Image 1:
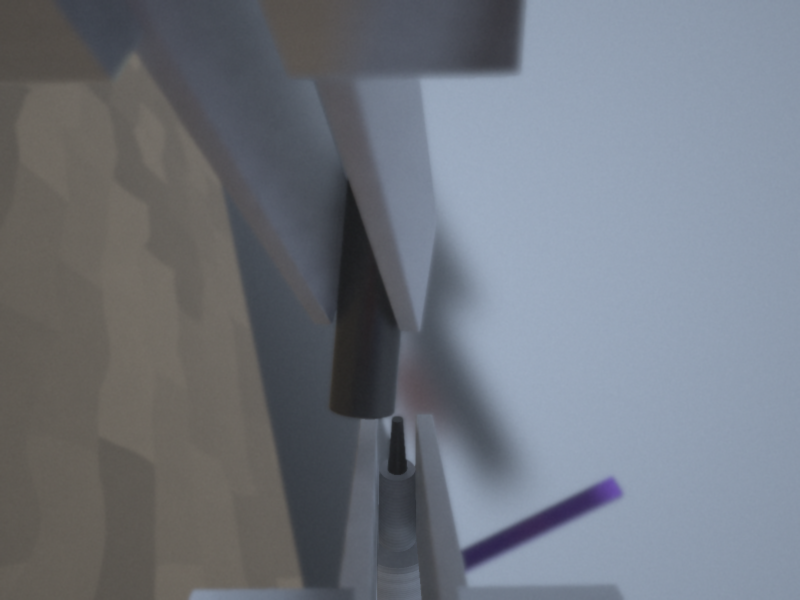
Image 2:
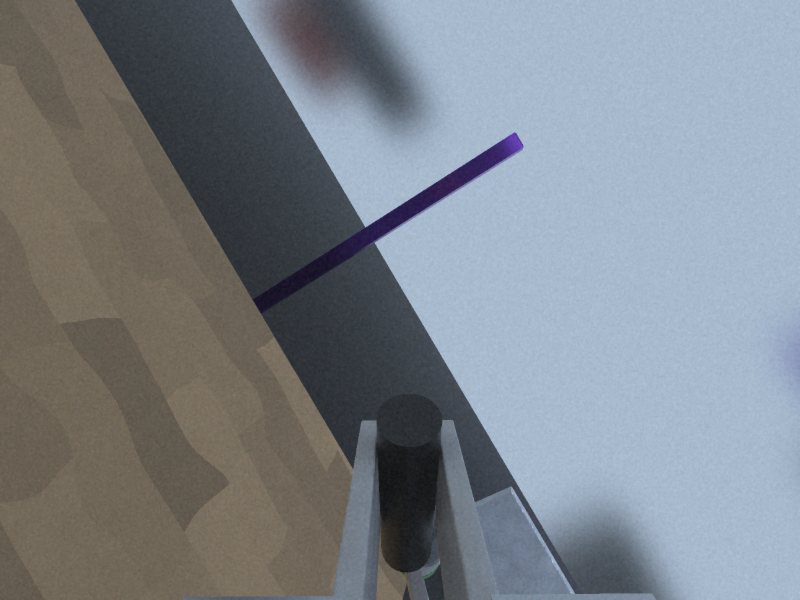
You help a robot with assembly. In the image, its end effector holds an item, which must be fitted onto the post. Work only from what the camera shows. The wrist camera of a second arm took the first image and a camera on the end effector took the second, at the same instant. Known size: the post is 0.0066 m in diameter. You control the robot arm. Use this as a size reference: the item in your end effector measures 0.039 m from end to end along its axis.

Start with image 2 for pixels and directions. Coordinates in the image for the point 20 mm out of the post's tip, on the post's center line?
(429,499)
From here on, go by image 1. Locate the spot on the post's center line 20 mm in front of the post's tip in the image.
(397,300)
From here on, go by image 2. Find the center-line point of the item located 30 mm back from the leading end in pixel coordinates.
(408,456)
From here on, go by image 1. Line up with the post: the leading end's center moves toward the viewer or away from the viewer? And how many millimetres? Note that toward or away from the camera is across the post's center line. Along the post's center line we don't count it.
away, 5 mm
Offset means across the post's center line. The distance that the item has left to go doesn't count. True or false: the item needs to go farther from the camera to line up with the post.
True
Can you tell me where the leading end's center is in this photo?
(361,411)
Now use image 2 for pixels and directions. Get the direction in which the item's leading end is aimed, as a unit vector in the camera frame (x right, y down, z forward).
[0.00, 0.79, 0.61]
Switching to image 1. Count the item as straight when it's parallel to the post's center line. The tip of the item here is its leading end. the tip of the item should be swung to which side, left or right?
right
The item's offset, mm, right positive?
-5 mm
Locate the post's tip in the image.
(397,418)
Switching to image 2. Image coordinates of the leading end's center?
(406,547)
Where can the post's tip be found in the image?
(425,518)
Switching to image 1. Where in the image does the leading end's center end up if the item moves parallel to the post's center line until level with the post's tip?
(362,436)
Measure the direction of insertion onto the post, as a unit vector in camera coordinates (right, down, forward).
[0.00, 0.95, 0.32]
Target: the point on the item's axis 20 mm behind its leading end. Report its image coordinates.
(373,275)
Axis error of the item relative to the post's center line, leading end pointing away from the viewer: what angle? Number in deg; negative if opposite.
-19
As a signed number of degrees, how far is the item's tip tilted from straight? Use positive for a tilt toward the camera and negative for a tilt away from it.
+19°
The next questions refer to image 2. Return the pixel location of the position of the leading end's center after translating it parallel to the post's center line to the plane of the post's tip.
(406,549)
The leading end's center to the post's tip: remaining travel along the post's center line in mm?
4 mm
